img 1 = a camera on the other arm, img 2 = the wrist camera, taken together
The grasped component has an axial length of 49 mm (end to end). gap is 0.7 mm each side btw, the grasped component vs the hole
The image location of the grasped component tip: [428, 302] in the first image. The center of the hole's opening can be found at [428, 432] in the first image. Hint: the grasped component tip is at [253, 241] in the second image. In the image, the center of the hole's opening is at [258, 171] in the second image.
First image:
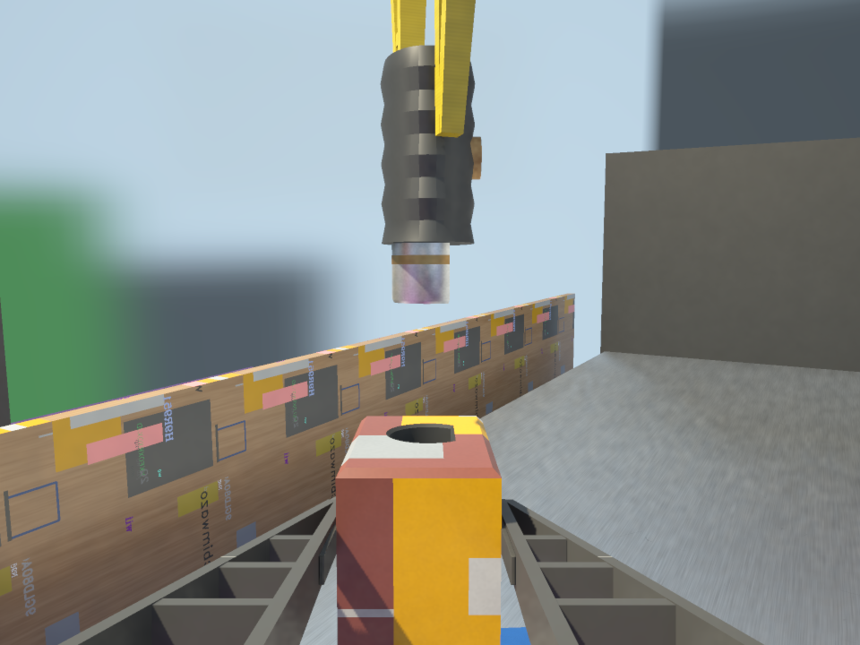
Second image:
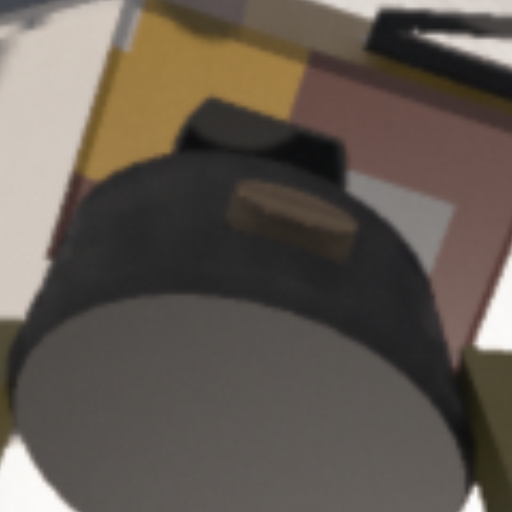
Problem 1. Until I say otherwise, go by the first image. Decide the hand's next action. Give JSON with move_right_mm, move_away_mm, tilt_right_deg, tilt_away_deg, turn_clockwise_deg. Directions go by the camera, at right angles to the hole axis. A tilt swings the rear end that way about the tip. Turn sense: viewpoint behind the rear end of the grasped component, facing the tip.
{"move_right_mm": 0.0, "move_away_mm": 0.1, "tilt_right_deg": 0, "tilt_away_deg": 0, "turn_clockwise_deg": 0}
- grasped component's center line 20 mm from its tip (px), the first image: [427, 207]
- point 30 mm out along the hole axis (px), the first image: [427, 295]
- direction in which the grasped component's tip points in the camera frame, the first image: [0.00, 1.00, 0.08]
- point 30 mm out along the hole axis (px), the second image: [252, 246]
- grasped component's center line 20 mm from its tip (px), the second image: [249, 308]
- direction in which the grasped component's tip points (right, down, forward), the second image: [0.04, -0.31, 0.95]
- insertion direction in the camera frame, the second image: [0.05, -0.31, 0.95]
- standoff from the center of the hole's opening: 28.5 mm
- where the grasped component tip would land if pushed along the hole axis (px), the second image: [259, 171]
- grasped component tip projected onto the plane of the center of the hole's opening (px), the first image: [428, 432]
